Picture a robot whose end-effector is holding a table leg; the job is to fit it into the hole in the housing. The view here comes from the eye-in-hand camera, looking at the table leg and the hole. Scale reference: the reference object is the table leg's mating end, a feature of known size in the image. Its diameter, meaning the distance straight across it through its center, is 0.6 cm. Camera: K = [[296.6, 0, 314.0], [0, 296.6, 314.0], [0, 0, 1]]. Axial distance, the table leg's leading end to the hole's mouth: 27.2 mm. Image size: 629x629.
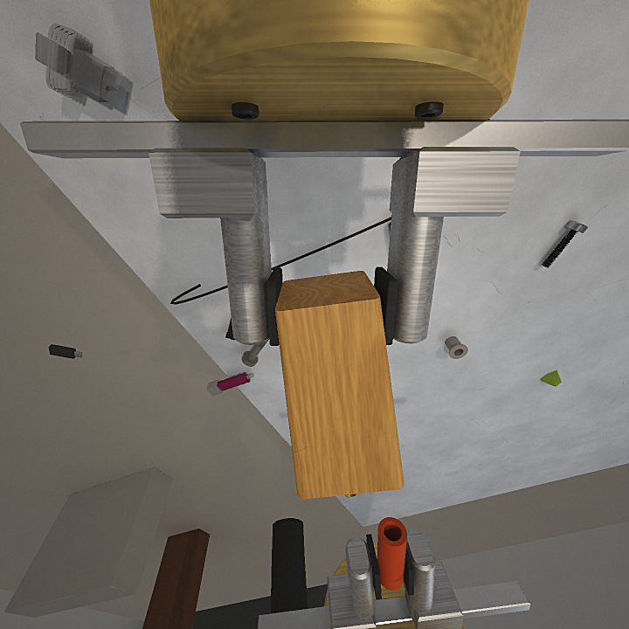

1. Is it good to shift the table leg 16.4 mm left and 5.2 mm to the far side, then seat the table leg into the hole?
Not yet. That move goes the wrong way. Swing the table leg's back end 3.7° right and 2.5° to the far side, pivoting on its tip. Shift the table leg 16.4 mm right and 5.2 mm to the far side. Then slide it straight in.

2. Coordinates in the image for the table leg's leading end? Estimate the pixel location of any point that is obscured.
(350, 490)

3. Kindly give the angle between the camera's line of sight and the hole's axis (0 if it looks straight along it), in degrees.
33.0

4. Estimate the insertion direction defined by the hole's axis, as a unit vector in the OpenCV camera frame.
[0.06, 0.93, 0.37]

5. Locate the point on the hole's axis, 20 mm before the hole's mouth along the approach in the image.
(394, 497)

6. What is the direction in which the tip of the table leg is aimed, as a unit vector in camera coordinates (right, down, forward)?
[0.13, 0.91, 0.39]

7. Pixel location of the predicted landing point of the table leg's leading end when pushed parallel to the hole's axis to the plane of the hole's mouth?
(351, 537)

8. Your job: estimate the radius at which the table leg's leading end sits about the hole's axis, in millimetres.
17.2
